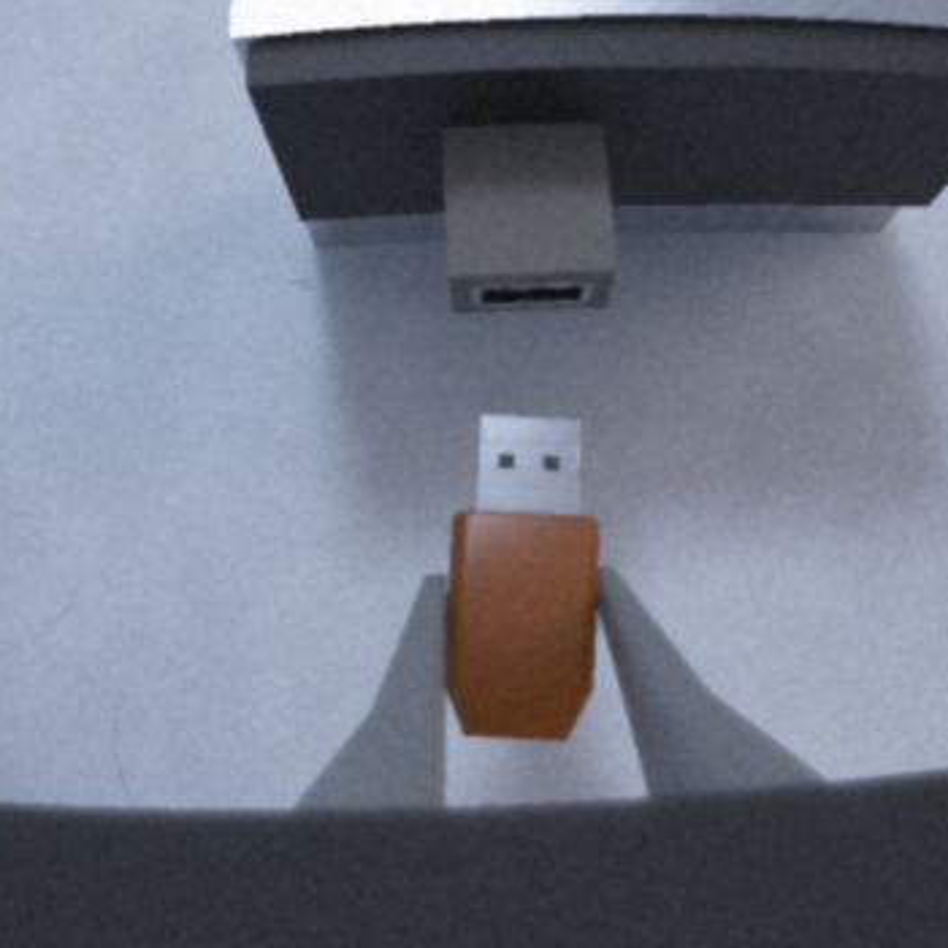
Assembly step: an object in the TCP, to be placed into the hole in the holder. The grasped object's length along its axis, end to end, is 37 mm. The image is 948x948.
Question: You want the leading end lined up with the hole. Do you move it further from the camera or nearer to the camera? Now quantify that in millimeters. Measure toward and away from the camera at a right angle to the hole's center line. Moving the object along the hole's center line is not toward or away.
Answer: 0.3 mm further
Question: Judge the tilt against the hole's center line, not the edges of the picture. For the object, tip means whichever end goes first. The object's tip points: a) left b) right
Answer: b
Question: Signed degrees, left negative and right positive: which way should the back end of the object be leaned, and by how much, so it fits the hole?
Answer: +5.1°
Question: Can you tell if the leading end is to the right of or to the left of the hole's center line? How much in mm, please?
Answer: 1.2 mm left
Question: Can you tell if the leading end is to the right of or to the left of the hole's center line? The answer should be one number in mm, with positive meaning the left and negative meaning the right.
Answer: 1.2
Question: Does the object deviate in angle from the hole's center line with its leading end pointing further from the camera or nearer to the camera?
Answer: Further
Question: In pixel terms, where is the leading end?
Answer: (529, 420)
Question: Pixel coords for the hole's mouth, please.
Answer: (531, 294)
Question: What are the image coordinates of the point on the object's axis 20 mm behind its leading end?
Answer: (522, 587)
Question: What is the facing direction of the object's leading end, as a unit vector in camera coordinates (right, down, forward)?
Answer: [0.06, -0.97, 0.22]
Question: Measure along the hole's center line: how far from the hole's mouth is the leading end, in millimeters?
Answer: 16.1 mm
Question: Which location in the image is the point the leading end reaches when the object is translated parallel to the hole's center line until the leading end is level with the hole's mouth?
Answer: (522, 294)
